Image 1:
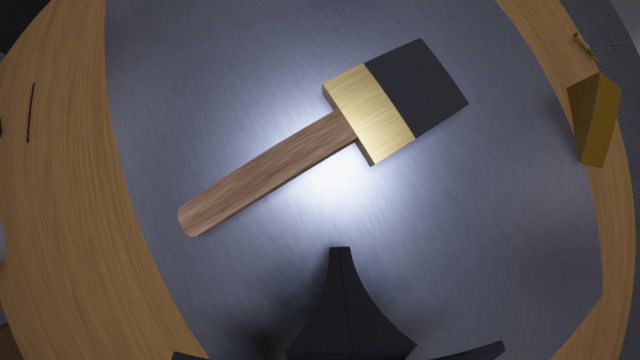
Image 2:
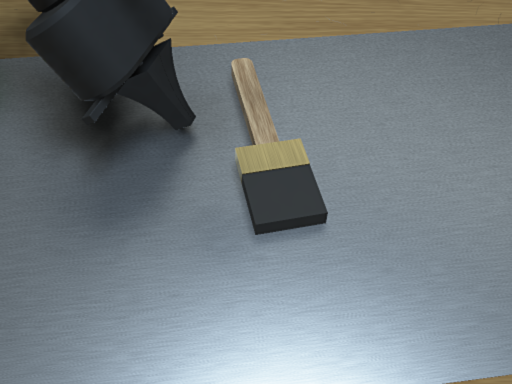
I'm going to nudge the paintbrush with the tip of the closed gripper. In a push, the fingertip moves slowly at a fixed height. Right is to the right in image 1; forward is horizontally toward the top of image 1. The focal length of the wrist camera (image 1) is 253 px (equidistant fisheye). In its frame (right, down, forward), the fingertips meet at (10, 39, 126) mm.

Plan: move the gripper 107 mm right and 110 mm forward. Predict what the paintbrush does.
It slides along with almost no turn.

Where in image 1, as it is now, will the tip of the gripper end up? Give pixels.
(491, 76)
